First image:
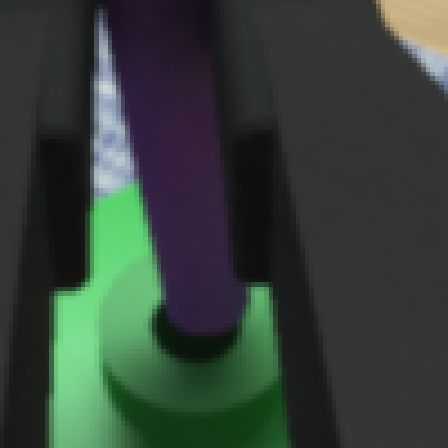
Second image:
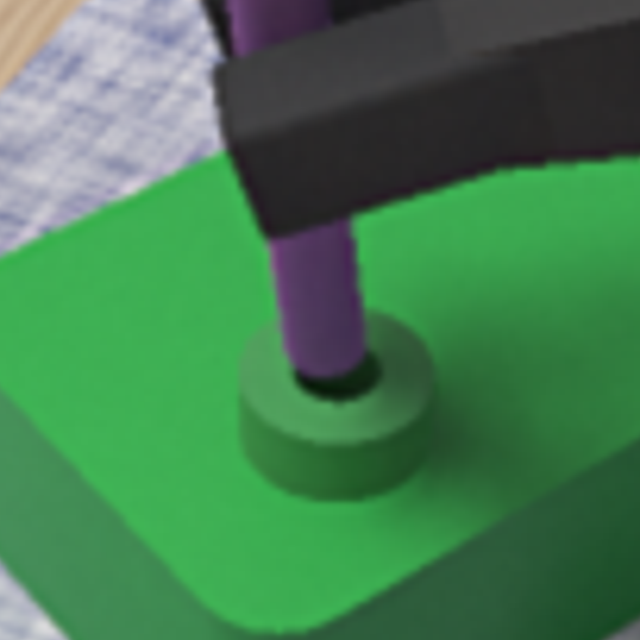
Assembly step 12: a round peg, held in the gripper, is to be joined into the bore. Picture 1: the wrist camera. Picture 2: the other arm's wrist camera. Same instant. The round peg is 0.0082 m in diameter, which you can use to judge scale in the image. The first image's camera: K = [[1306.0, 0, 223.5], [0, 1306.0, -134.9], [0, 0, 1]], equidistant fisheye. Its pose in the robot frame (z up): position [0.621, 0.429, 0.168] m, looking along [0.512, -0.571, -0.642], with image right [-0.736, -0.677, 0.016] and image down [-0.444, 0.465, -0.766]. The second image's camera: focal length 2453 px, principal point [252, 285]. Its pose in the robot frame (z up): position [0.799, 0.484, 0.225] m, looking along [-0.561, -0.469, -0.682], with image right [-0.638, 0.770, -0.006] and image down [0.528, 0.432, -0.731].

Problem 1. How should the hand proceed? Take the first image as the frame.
Tilt the round peg's rear end 7° right and 6° to the near side, pivoting on its lower end. Move the round peg 1.1 mm left and 1.0 mm to the near side. Then slide it straight in.
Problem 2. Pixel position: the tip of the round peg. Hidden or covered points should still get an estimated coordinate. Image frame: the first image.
[207, 300]
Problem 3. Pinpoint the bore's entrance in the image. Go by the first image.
[196, 324]
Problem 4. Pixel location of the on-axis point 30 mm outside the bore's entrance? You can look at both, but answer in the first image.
[196, 133]
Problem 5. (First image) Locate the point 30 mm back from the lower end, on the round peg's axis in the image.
[165, 71]
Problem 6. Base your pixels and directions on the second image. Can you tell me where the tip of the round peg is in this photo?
[325, 342]
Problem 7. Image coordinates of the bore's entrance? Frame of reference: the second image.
[336, 370]
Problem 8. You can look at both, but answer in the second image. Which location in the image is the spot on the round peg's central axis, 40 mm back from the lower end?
[285, 47]
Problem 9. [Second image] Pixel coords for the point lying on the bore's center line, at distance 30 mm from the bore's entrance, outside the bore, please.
[342, 131]
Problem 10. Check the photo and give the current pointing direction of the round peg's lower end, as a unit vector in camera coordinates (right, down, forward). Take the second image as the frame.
[0.11, 0.64, 0.76]
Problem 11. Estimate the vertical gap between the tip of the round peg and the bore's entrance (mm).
2.9 mm
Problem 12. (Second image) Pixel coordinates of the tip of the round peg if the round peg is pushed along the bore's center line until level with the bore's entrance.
[325, 363]
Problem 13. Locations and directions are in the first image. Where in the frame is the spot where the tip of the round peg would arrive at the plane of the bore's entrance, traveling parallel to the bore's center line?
[207, 315]
